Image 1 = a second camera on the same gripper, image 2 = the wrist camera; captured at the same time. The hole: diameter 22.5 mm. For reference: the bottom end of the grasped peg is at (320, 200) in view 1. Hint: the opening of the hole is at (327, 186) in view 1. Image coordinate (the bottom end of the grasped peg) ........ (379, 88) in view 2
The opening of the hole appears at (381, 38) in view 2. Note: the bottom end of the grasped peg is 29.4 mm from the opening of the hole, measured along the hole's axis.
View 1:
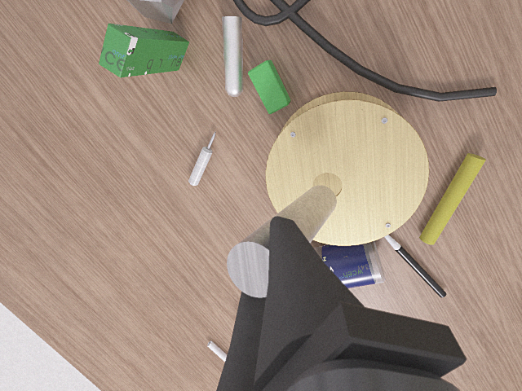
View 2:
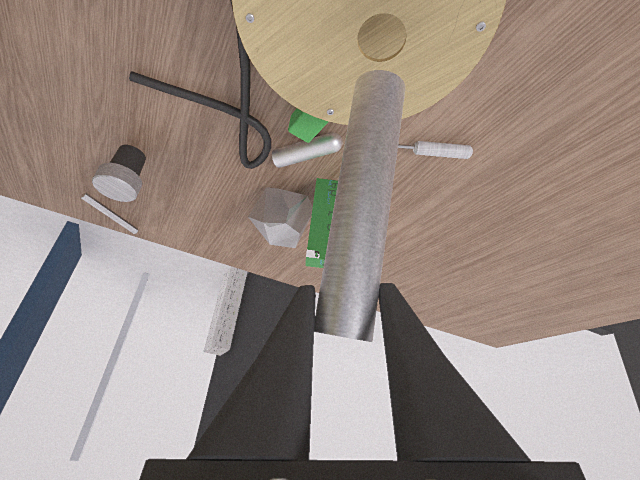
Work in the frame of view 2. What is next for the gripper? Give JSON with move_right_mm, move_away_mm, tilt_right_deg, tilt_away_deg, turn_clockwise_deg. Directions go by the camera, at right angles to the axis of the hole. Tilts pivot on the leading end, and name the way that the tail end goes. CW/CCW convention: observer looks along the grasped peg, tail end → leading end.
{"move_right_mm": 0.4, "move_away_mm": -4.8, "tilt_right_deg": 6, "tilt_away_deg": -16, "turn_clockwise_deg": 0}
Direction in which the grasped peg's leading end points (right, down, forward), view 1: [0.42, -0.22, 0.88]
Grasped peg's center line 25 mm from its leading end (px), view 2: (372, 139)
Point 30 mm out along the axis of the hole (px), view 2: (380, 78)
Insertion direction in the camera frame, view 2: [0.10, -0.85, 0.52]
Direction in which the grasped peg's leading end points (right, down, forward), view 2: [0.17, -0.95, 0.25]
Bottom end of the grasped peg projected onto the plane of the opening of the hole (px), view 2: (380, 49)
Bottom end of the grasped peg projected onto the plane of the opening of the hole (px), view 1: (321, 183)
